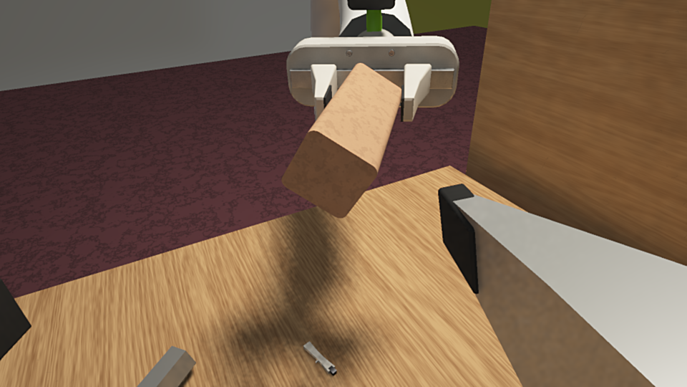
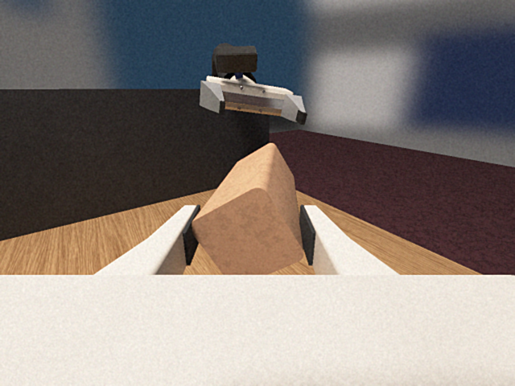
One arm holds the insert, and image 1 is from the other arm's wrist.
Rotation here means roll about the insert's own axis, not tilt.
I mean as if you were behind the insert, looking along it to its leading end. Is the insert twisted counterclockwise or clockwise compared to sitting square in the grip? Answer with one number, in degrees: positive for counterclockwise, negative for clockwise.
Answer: 31.6
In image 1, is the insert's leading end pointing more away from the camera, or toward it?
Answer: Toward
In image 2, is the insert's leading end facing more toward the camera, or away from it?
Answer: Away
